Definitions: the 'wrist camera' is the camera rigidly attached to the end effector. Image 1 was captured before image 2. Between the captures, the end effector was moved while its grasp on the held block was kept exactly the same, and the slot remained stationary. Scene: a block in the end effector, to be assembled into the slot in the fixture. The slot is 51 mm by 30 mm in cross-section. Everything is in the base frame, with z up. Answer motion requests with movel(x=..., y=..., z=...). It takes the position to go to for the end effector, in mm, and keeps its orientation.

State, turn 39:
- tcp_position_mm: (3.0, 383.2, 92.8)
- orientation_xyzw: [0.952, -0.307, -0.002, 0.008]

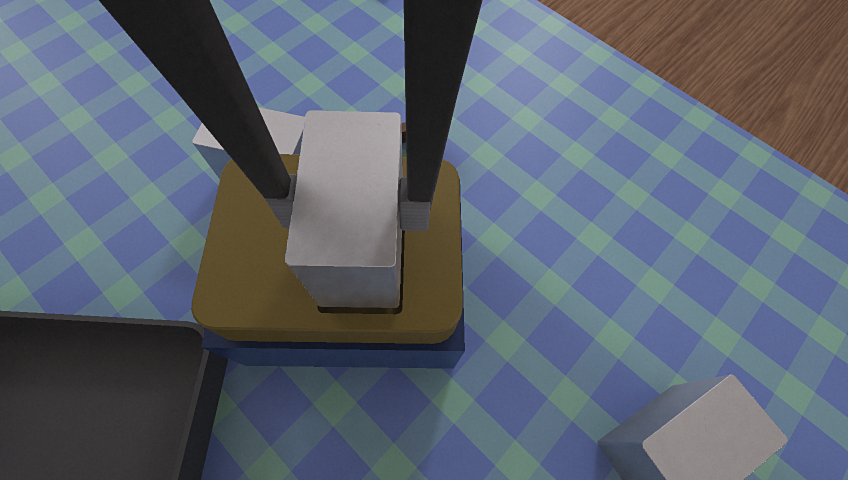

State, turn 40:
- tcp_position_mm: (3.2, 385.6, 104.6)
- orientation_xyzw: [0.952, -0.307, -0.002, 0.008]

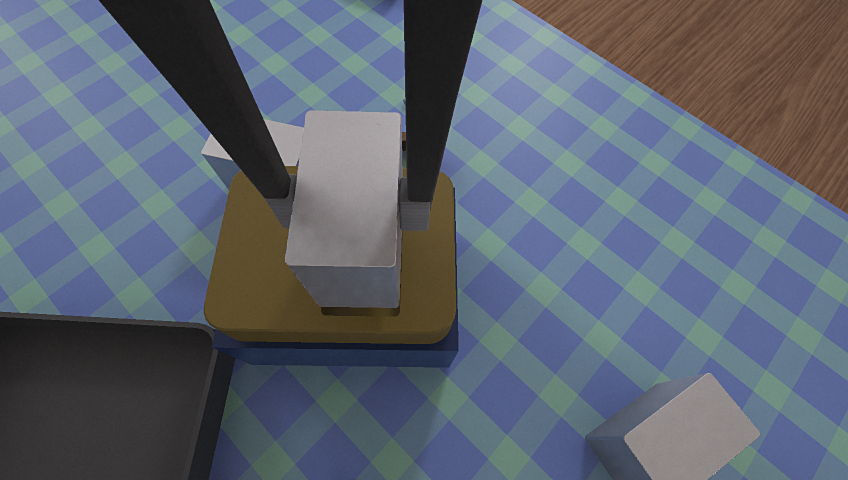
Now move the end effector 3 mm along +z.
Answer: movel(x=3.2, y=385.6, z=107.6)
